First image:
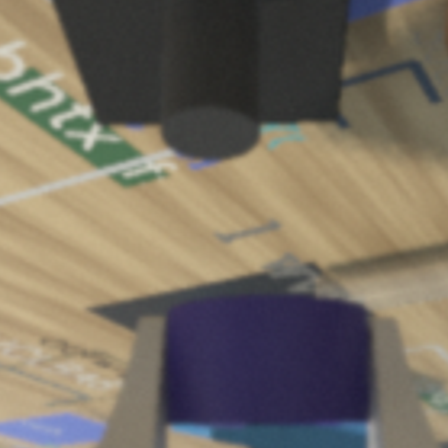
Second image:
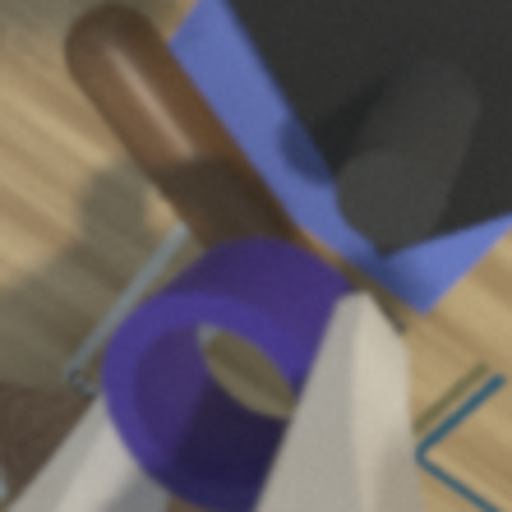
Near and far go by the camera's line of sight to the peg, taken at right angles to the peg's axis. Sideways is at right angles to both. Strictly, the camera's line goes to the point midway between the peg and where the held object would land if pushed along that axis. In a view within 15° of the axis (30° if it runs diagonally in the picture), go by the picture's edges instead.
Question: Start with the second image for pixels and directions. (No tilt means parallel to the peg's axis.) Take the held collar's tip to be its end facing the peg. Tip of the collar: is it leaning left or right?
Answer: Right.
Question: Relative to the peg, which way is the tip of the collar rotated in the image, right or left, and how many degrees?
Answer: Right, 9 degrees
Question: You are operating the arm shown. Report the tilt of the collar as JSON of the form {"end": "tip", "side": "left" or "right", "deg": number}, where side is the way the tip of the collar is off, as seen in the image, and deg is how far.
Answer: {"end": "tip", "side": "right", "deg": 9}
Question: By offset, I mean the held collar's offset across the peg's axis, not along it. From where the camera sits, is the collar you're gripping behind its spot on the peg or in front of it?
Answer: Behind
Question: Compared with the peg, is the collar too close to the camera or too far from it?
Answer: Too far
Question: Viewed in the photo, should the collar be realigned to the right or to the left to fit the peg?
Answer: Right
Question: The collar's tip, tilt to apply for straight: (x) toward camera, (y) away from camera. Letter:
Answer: x
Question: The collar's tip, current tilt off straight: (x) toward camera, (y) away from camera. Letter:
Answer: y
